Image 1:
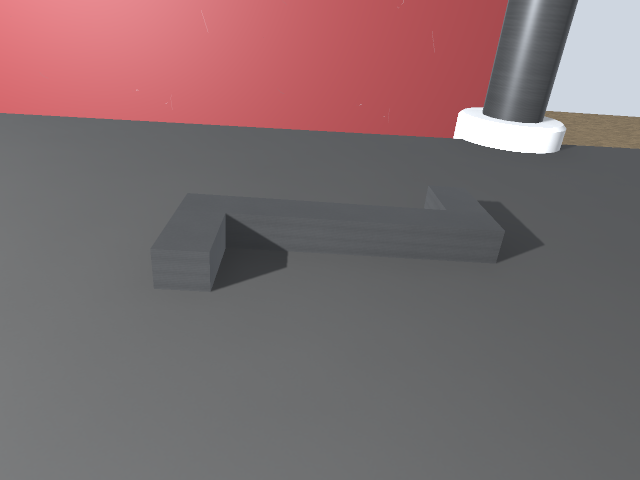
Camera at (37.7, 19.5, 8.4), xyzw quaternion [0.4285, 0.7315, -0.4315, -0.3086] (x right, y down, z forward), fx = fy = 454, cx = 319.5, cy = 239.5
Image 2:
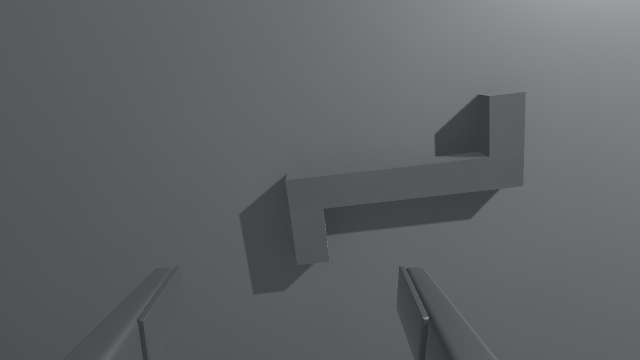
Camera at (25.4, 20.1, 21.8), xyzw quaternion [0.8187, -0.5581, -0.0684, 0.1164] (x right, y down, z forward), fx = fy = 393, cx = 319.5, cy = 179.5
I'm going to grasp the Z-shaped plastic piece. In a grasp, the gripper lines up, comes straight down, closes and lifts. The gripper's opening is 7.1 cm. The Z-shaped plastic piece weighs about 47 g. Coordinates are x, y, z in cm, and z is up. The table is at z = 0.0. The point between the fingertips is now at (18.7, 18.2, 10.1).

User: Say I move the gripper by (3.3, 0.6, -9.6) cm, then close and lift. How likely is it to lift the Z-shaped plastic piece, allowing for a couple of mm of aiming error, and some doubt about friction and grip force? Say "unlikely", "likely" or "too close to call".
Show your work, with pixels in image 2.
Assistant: Open fingertips: (245, 139) and (375, 139)
Their height above the table: 0.5 cm
Way in: clear.
Between the pads: nothing. They close 0.6 cm to the side of it.
Answer: unlikely
